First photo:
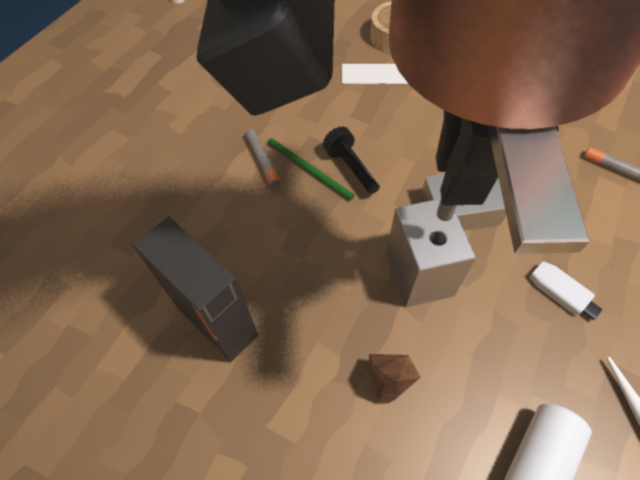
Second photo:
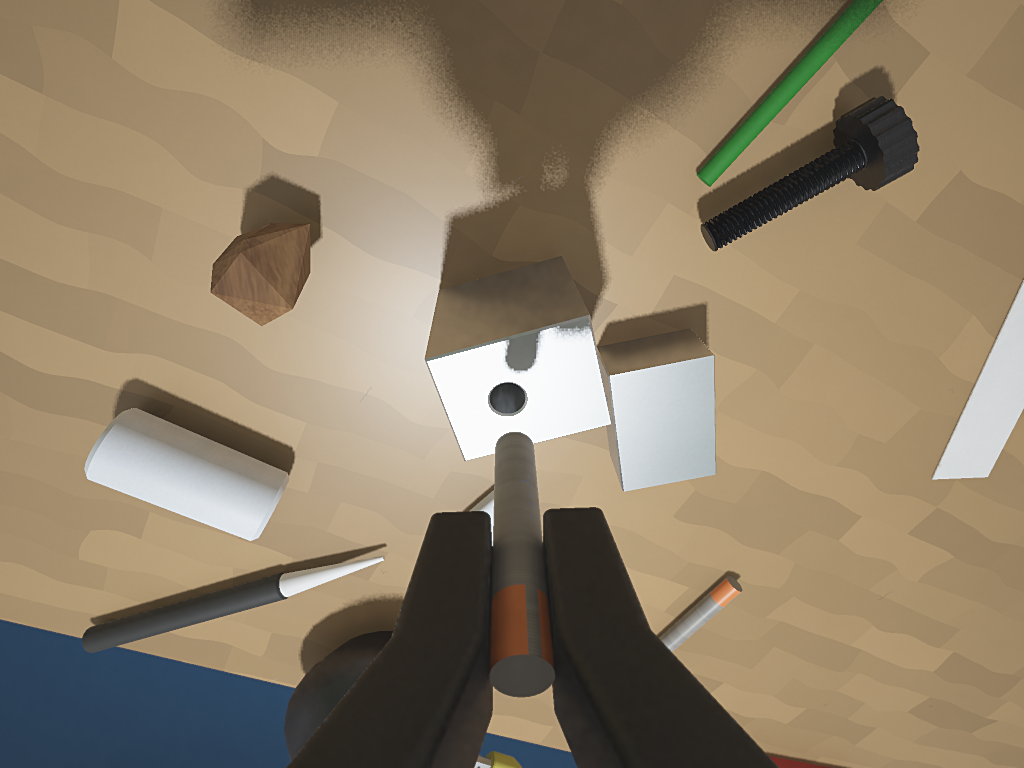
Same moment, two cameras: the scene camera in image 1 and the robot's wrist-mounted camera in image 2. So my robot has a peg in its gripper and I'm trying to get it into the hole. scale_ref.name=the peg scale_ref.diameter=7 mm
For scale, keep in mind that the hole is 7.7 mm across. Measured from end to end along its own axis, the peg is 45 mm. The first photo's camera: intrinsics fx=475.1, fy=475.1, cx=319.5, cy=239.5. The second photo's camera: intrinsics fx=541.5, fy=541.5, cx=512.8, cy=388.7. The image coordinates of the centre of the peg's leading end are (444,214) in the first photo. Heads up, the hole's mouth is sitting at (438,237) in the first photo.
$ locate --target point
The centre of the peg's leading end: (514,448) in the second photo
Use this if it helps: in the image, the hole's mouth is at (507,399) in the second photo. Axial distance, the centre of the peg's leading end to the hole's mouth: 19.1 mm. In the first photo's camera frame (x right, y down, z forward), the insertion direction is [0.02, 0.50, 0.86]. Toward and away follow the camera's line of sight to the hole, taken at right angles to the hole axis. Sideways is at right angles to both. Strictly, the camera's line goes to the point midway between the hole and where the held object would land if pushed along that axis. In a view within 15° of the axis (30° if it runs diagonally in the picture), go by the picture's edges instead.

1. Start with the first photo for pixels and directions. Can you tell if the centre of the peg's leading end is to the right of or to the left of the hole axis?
Left

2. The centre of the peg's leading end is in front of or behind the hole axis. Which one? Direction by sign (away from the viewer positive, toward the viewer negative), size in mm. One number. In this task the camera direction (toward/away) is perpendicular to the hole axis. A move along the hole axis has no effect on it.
0
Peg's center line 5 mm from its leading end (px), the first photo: (446,207)
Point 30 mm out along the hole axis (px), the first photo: (452,200)
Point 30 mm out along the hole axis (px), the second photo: (515,491)
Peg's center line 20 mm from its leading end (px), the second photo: (517,522)
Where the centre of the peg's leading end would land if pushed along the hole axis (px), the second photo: (509,395)
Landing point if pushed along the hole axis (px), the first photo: (436,236)
